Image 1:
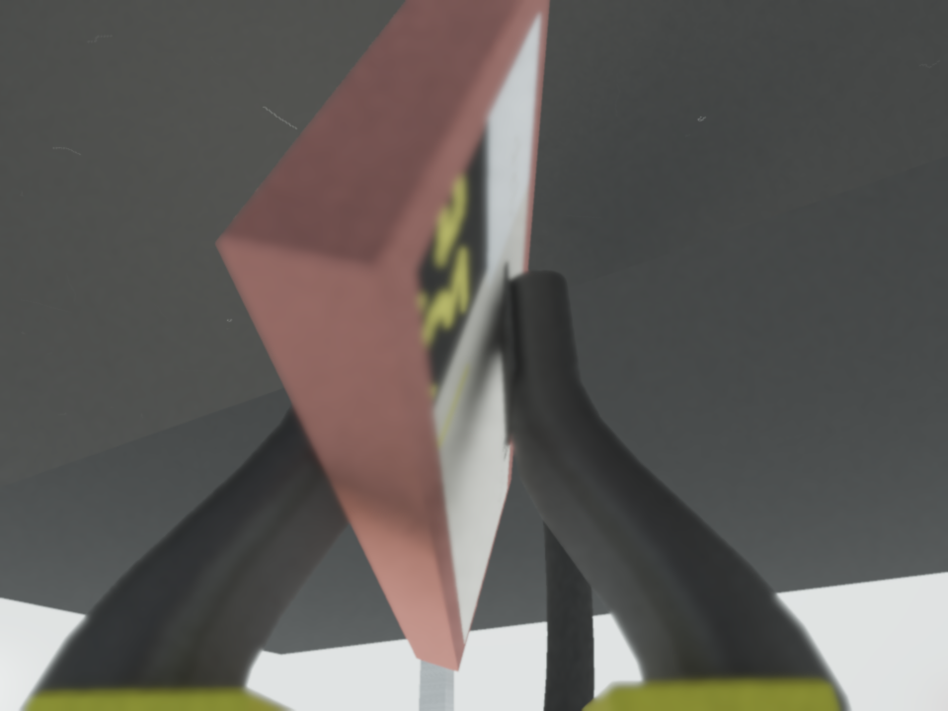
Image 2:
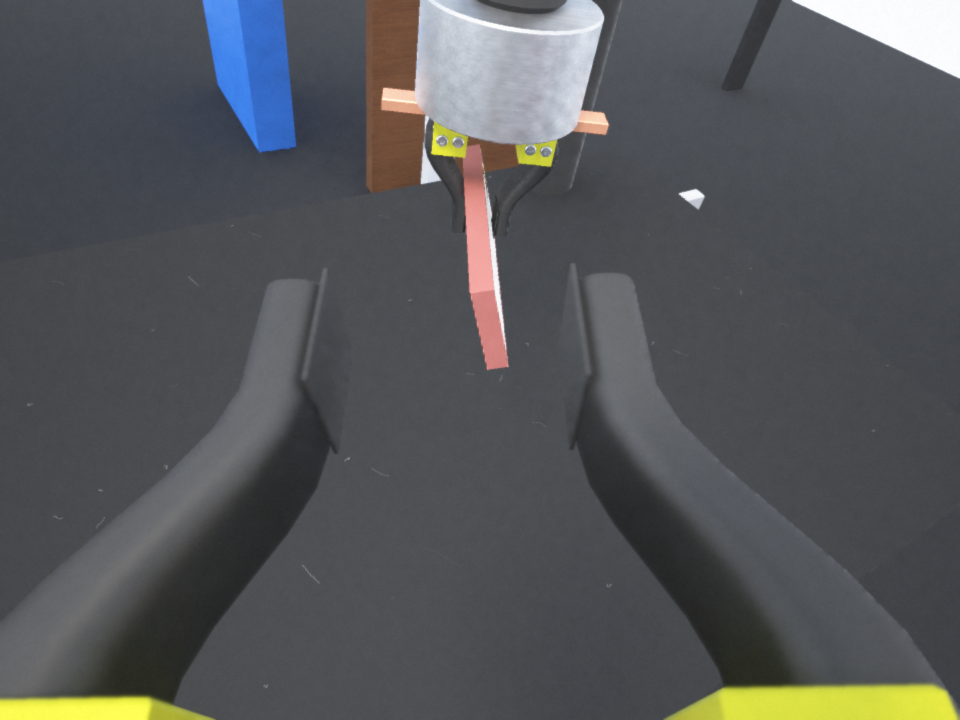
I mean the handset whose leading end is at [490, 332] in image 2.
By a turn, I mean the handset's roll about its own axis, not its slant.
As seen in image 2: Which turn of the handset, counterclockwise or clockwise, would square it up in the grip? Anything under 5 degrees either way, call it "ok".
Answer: clockwise
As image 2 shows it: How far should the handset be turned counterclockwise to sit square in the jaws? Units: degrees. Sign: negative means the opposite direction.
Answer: -17
